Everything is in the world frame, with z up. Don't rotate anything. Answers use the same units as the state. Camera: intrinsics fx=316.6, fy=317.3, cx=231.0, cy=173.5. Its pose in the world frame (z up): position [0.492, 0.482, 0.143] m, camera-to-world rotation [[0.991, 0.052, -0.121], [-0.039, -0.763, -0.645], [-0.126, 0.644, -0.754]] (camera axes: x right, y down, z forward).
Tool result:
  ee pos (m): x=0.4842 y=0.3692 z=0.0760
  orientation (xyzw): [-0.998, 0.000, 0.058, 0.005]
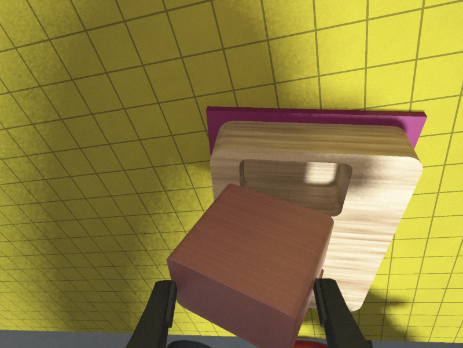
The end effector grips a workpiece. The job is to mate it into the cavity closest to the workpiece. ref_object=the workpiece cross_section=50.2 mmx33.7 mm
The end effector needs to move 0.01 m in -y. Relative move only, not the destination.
x=0.0000 y=-0.0100 z=0.0000
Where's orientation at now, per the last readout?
[-0.998, 0.000, 0.058, 0.005]
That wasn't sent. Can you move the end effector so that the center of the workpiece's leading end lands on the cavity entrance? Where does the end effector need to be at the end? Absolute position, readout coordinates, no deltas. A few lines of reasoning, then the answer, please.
Now at x=0.4842 y=0.3692 z=0.0760
Move by x=0.0074 y=0.0082 z=-0.0153
x: 0.4842 + 0.0074 = 0.4916
y: 0.3692 + 0.0082 = 0.3774
z: 0.0760 - 0.0153 = 0.0607
Final answer: x=0.4916 y=0.3774 z=0.0607
